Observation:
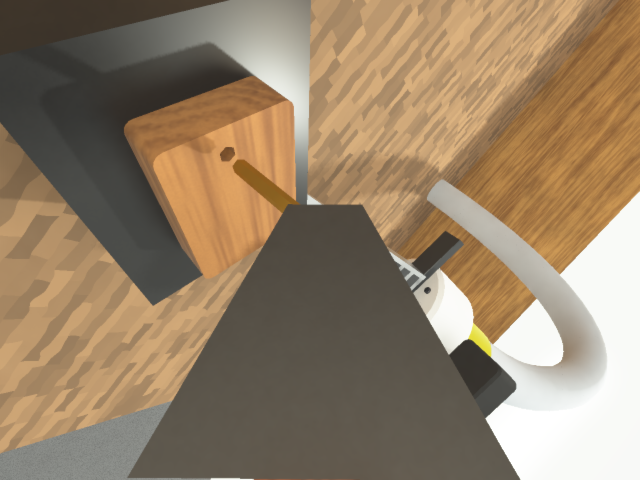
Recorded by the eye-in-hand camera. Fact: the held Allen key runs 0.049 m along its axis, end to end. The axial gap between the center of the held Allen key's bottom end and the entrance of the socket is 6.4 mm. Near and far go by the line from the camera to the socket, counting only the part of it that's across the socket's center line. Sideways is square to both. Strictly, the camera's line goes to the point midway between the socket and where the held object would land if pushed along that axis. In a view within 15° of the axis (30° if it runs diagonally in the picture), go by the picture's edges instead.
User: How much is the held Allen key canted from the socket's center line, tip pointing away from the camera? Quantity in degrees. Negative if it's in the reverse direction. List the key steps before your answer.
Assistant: If it were straight, the held Allen key would be seen about 47° from end-on
It's seen about 43° from end-on
Its back end leans 47 - 43 = 4° nearer to the camera, so its tip points further from the camera
Final answer: 4
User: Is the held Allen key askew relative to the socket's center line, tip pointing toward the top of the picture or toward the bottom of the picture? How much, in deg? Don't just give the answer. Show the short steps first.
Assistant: Tip at (238, 165)
20 mm back along its center line: (281, 200)
If it were straight, that would be at (281, 205)
The difference has a component of 3.8 px toward the top of the picture
At about 3.81 px/mm, that's 3.8 / 3.81 = 1.0 mm
Its back end leans asin(1.0 / 20) = 3° that way, so its tip points toward the bottom of the picture
Final answer: down, 3 deg
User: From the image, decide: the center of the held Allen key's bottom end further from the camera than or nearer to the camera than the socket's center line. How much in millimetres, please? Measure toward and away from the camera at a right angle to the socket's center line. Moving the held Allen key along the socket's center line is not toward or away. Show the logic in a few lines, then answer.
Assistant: Tip at (238, 165), socket at (227, 154)
Gap along the axis ≈ 6.4 mm
Pushed straight in, it lands at (226, 154)
Its miss has a component of 0.8 px nearer to the camera
Scale that way ≈ 2.56 px/mm
Offset = 0.8 / 2.56 = 0.3 mm
Final answer: nearer, 0.3 mm
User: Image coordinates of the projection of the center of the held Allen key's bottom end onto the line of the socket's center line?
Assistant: (239, 165)
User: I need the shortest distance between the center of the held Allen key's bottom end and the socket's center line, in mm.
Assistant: 0.3 mm
